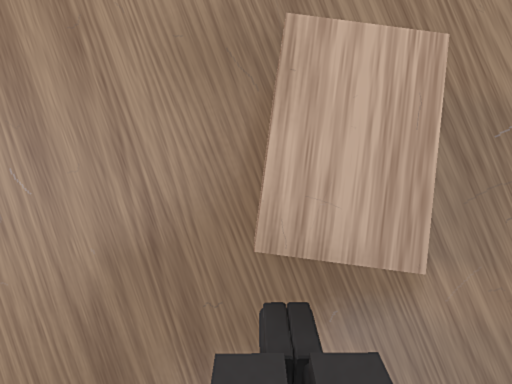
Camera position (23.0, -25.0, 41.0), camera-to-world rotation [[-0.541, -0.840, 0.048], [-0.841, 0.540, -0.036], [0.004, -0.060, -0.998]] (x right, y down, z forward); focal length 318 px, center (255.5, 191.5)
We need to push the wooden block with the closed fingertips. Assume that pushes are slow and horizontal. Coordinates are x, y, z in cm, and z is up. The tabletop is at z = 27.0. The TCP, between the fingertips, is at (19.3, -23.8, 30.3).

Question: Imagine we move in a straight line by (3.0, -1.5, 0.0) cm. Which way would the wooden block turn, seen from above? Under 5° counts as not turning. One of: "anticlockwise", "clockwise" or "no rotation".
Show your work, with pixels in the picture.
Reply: The push goes from (285, 324) to (275, 223).
In the picture, it goes mostly up.
The center of mass is at (332, 155). Projected to the push's height, it's at (337, 152).
The push's line passes left of the center of mass.
Pushing up, left of the center of mass, turns it clockwise.
Answer: clockwise
